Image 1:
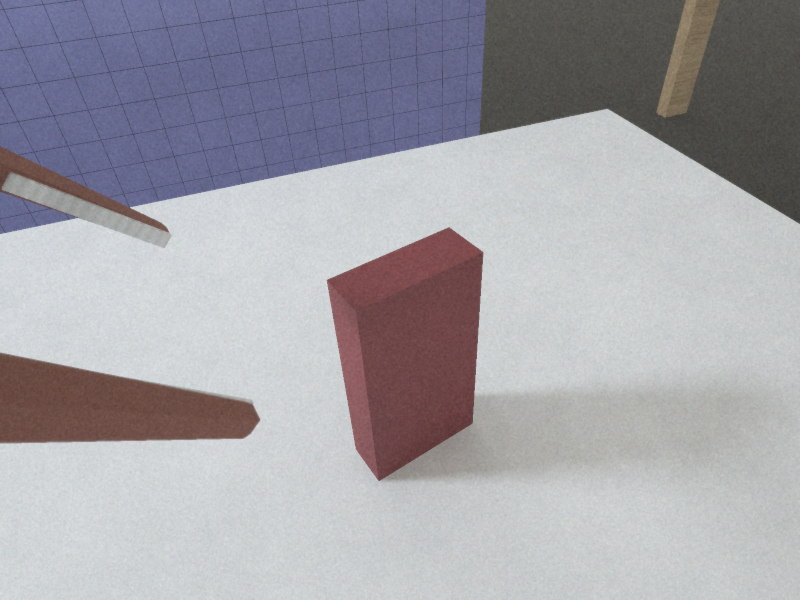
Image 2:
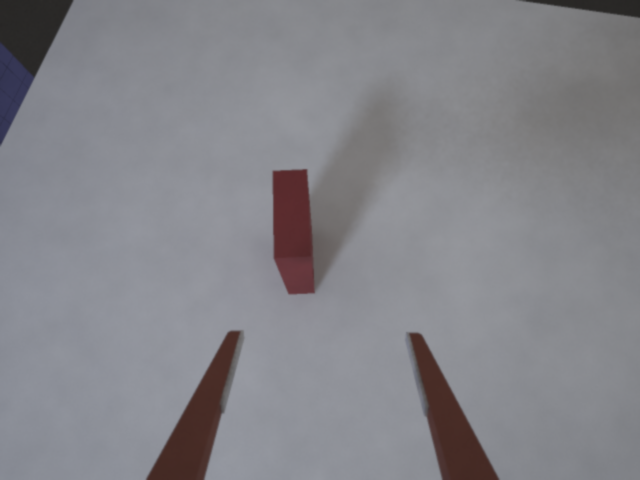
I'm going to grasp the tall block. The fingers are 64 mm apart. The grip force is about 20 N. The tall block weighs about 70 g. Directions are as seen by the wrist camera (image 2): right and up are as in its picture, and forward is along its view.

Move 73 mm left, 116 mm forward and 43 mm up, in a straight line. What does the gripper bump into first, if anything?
The tall block

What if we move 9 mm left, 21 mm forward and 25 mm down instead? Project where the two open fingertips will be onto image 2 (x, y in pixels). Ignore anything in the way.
(231, 379) and (375, 381)

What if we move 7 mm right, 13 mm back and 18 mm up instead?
(257, 293) and (432, 295)
